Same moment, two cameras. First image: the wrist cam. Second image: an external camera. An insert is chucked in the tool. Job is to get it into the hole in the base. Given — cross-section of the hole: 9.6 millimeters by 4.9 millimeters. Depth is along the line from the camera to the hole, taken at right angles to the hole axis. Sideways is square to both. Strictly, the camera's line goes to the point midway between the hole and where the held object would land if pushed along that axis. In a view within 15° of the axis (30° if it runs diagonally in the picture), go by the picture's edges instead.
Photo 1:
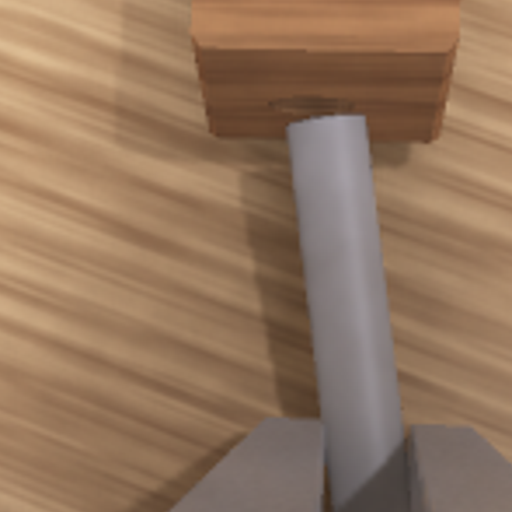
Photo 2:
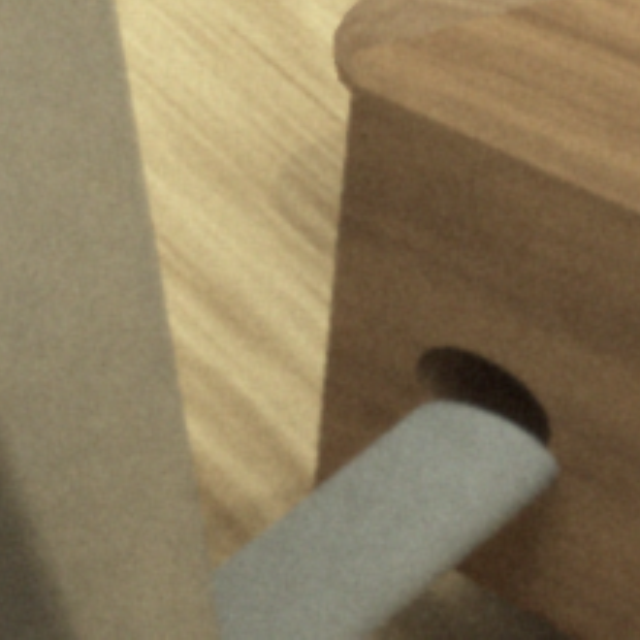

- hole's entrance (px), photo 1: (312, 105)
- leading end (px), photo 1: (325, 119)
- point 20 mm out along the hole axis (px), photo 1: (303, 281)
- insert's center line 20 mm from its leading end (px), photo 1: (347, 299)
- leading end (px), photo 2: (488, 442)
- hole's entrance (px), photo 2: (482, 400)
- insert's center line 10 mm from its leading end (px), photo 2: (376, 534)
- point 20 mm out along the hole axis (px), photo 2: (203, 496)
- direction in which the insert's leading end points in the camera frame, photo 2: [0.67, -0.37, 0.64]
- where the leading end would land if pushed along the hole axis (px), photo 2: (500, 438)
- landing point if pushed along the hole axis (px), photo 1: (325, 111)
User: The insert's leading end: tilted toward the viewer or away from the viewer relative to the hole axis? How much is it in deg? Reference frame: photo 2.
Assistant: 2° away
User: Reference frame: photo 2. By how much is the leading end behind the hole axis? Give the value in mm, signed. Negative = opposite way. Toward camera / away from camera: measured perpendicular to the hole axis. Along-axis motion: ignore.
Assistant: 0
